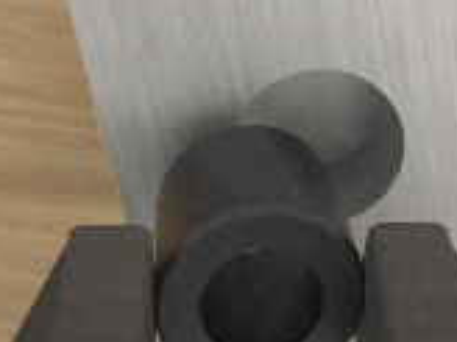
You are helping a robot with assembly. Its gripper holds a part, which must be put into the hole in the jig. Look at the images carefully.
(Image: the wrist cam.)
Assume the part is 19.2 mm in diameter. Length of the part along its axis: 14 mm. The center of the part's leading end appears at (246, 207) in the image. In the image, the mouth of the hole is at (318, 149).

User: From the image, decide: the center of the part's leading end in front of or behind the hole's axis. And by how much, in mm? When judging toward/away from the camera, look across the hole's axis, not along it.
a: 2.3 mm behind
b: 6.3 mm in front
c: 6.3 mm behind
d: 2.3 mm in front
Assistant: a
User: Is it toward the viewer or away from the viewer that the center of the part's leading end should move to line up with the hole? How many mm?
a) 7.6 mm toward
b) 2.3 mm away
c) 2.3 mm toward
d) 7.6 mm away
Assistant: c
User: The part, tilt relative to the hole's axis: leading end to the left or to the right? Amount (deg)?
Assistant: 4° left
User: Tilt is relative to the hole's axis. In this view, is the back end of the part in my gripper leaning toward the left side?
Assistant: No
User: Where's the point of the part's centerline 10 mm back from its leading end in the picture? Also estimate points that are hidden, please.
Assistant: (256, 271)
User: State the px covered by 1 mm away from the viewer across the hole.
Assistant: 7.9
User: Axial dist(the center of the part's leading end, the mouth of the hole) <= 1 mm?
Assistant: No
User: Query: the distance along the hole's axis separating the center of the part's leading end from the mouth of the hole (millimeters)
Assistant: 5.5
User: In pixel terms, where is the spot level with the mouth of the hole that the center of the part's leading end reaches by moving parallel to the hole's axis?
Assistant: (245, 177)
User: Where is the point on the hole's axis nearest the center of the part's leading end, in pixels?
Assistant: (325, 176)
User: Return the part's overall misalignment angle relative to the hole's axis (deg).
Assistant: 4
